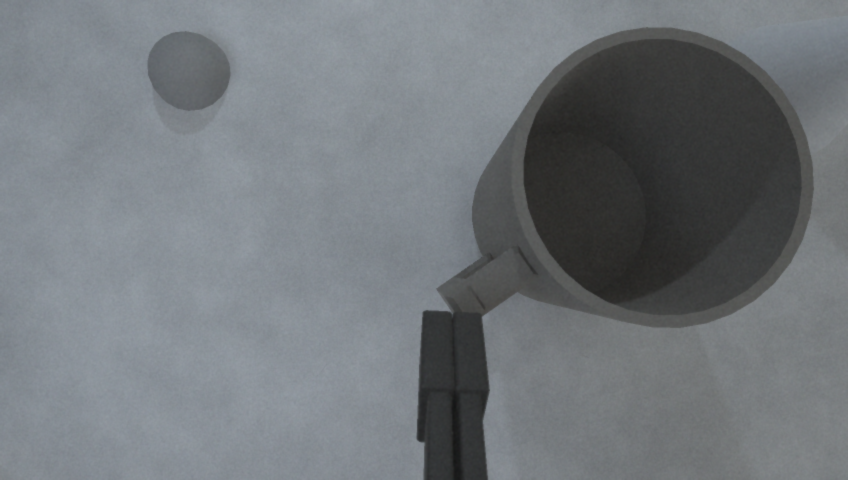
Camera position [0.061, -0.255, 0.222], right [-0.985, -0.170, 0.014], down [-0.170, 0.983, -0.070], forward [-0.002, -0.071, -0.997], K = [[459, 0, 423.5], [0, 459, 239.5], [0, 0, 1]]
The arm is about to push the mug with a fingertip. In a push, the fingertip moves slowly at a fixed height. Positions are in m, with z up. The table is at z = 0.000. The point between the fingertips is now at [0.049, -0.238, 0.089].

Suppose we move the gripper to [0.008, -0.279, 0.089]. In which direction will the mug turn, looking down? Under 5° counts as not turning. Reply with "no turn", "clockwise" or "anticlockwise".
no turn

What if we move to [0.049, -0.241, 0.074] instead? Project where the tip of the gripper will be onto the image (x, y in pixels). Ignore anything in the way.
[447, 322]

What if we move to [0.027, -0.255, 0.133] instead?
[586, 301]
